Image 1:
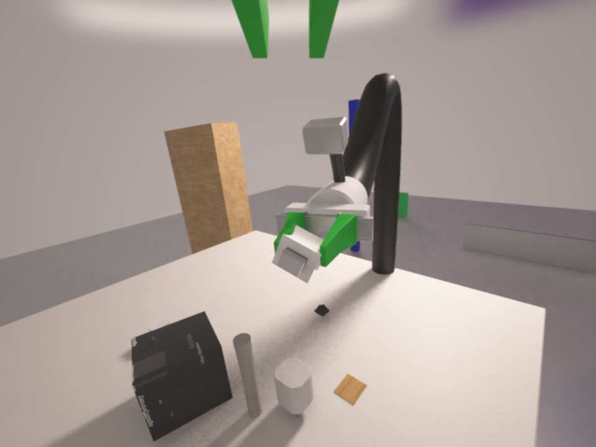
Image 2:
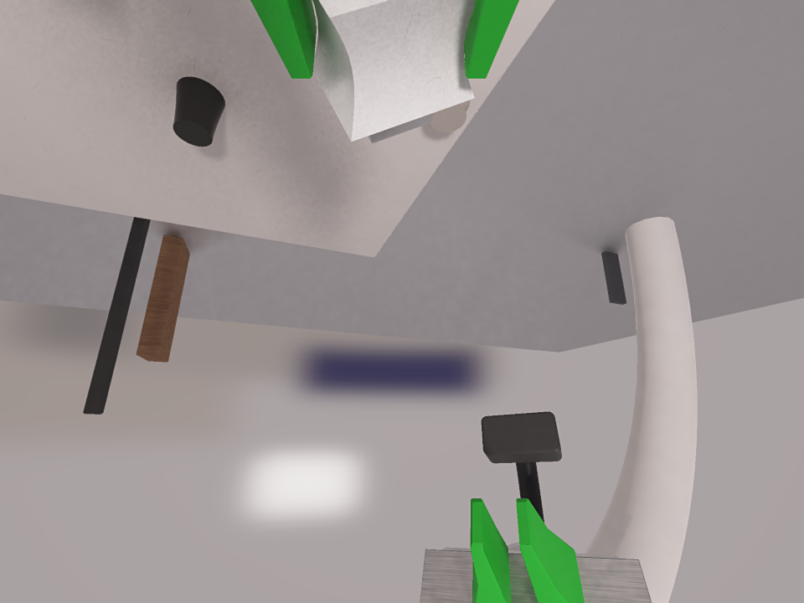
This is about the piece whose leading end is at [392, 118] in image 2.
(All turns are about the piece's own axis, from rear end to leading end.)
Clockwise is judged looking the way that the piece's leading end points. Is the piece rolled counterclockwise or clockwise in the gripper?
Counterclockwise
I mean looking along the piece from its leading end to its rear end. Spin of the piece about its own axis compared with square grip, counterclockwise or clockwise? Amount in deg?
Clockwise, 25°
